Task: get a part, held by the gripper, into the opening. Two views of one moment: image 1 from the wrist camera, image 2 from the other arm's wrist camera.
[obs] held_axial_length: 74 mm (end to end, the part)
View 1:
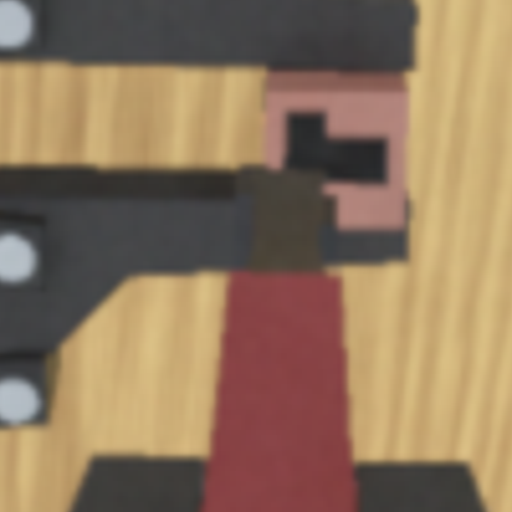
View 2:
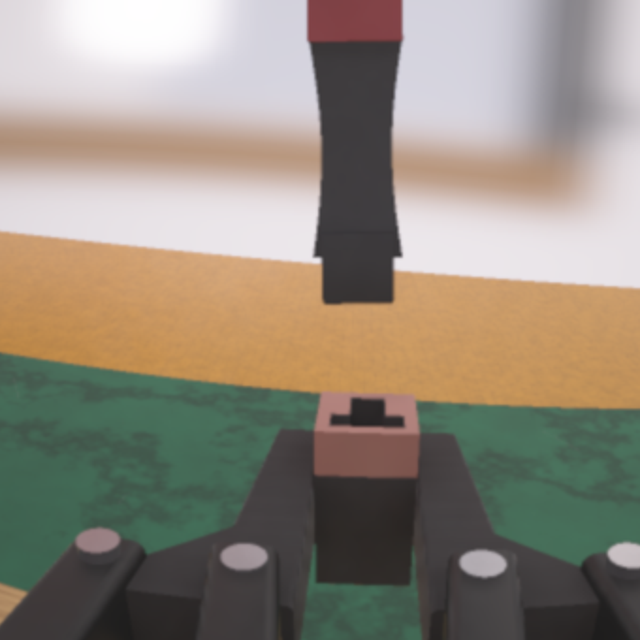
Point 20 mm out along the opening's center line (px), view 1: (343, 240)
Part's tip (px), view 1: (286, 211)
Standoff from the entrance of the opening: 17.2 mm
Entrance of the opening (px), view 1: (335, 160)
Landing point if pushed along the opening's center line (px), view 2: (355, 426)
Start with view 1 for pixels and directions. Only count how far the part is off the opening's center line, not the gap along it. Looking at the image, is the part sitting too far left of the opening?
Yes
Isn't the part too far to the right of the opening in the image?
No
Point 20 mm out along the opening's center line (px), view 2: (371, 264)
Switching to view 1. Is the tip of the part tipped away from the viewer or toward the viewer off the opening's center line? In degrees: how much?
2 deg away
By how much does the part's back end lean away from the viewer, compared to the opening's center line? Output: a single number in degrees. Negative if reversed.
-2
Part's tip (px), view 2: (359, 295)
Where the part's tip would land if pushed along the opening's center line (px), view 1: (284, 145)
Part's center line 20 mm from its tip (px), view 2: (356, 125)
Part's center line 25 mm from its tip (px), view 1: (284, 321)
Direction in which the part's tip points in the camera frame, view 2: [0.01, 0.99, 0.15]
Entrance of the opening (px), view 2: (367, 411)
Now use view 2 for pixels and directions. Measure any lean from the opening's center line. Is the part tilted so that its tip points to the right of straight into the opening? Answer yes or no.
yes
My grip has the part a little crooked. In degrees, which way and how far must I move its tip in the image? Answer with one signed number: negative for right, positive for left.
2°
